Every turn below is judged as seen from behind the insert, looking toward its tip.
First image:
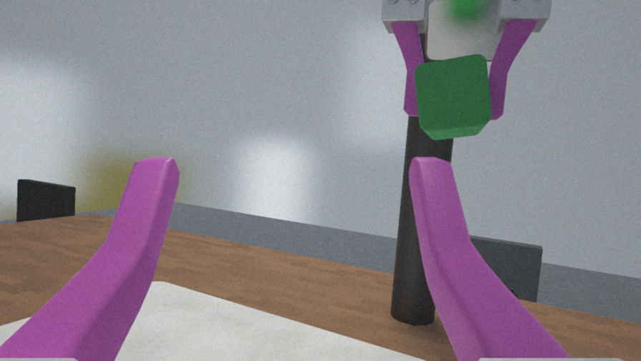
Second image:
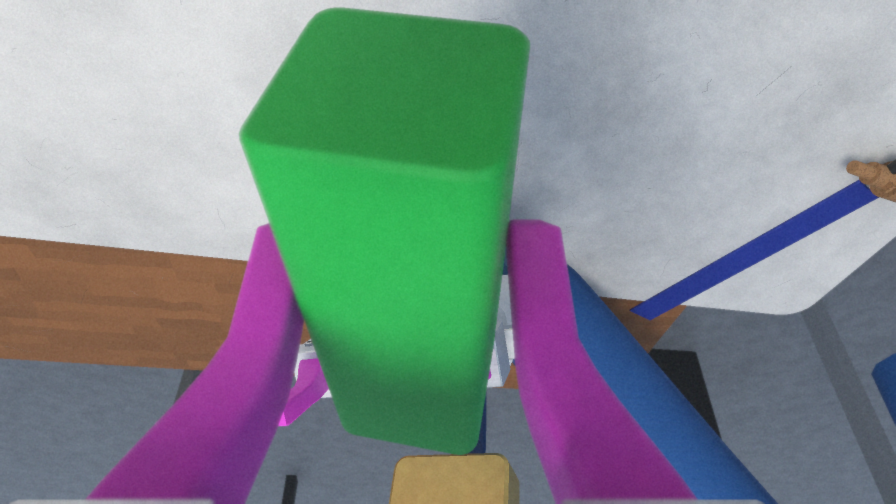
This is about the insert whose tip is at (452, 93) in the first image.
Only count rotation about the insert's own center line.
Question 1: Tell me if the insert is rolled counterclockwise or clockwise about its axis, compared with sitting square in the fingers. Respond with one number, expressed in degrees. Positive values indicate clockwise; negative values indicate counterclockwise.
11

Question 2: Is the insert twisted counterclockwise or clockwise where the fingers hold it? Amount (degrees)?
Clockwise, 11°
